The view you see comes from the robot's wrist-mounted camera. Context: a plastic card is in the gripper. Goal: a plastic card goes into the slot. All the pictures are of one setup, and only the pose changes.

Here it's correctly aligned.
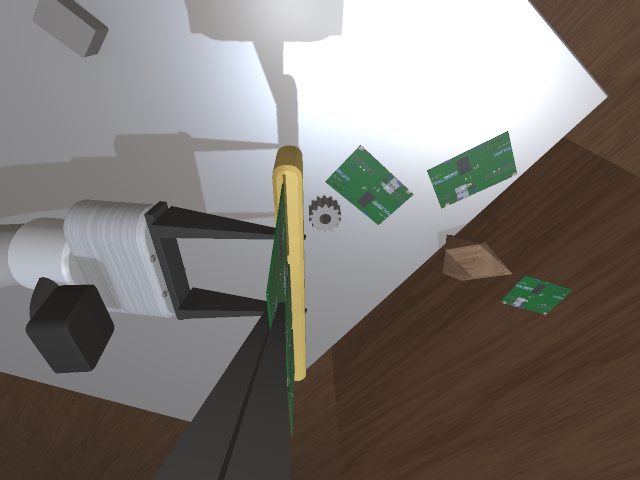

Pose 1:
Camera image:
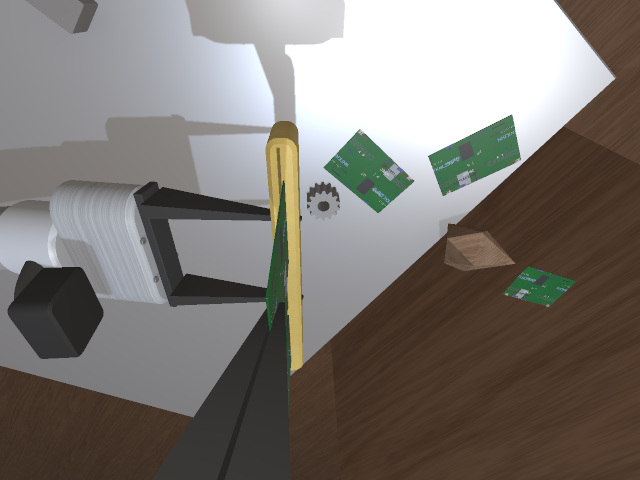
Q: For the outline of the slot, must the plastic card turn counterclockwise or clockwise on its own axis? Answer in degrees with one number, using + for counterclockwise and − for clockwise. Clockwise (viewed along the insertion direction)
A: 0
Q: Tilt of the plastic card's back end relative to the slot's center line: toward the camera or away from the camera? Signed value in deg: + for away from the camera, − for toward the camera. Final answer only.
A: 2
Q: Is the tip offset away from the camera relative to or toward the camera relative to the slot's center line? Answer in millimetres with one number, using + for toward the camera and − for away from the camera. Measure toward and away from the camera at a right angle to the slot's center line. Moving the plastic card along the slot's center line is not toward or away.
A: -12.6

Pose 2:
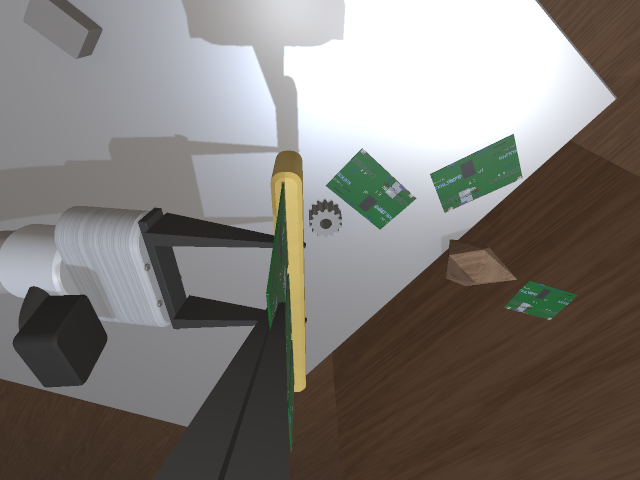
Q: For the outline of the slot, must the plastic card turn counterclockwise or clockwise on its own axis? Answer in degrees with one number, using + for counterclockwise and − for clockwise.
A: 0
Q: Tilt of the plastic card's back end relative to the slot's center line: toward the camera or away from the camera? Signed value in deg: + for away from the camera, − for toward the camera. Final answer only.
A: 0
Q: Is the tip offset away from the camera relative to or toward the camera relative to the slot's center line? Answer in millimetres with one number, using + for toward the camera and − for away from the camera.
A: -0.1

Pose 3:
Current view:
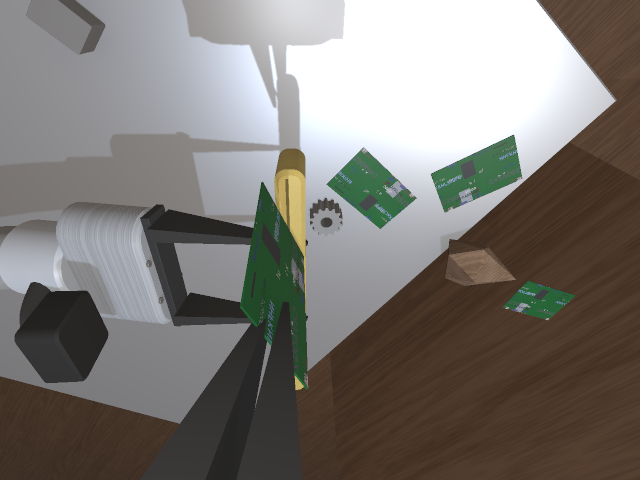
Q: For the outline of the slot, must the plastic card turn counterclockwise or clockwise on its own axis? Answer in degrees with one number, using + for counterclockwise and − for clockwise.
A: -23
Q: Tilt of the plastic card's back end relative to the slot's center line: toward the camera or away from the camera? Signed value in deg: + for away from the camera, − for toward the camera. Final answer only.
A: 3
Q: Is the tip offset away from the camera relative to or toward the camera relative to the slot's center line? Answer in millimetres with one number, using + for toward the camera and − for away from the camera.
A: 2.5

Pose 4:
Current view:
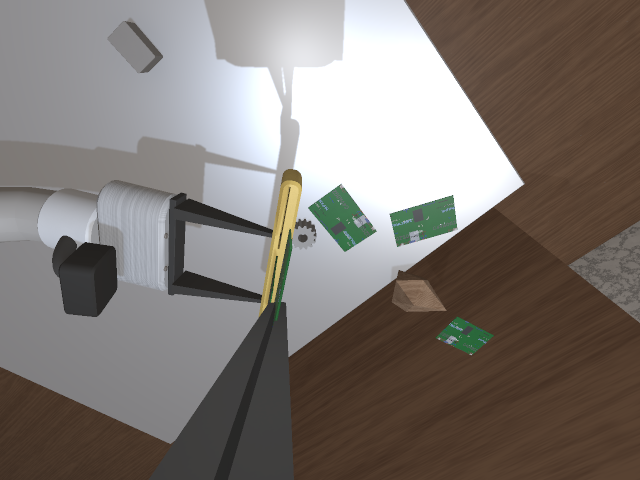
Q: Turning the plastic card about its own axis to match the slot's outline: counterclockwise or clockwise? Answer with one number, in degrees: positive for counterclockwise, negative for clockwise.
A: 1
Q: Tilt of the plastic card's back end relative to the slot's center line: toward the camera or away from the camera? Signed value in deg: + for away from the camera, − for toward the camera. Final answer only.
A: -20
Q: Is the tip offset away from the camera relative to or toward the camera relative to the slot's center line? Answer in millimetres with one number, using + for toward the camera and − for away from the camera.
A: -1.9
